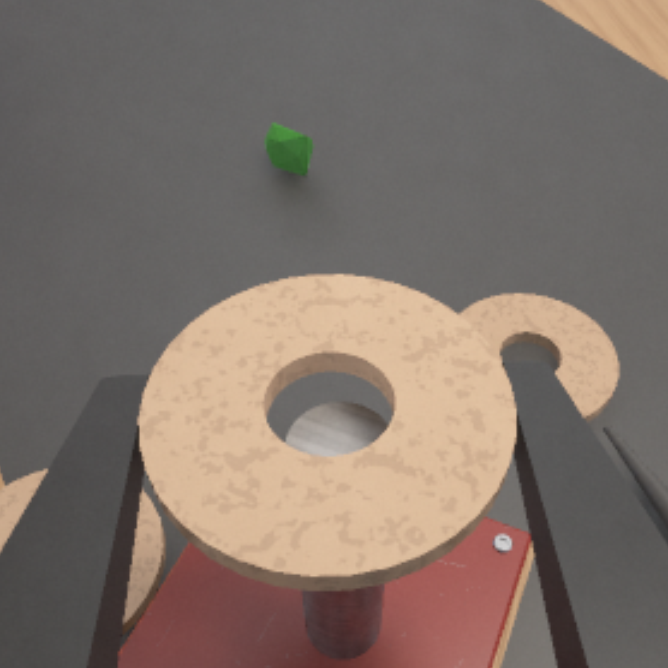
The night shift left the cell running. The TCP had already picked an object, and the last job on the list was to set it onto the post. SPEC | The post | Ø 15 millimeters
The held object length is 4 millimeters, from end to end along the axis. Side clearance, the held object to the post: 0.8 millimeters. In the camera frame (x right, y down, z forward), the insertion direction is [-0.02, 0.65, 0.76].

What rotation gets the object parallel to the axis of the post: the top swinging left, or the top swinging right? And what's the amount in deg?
0 degrees
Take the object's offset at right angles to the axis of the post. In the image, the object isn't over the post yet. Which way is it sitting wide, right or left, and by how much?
Left, 1.2 mm
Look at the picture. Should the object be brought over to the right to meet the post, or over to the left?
right
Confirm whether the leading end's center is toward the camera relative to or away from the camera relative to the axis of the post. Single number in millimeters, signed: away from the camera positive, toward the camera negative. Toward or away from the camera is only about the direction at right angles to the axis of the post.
-0.5
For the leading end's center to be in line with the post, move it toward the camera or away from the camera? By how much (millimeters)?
away, 0.5 mm
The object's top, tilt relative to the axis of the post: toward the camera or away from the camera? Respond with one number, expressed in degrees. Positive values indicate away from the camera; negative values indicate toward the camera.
0
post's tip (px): (340, 445)
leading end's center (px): (330, 420)
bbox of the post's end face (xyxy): [285, 401, 395, 493]
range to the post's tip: 10.4 cm
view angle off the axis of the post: 34 degrees
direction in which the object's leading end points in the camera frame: [-0.03, 0.65, 0.76]
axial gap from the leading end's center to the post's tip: 6.4 mm
